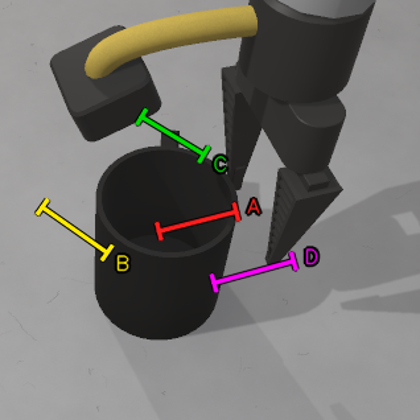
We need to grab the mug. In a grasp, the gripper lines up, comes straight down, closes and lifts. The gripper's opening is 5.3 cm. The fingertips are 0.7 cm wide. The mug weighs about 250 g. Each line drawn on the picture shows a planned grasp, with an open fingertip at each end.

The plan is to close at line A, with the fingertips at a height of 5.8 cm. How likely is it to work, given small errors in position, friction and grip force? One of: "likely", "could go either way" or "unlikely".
likely
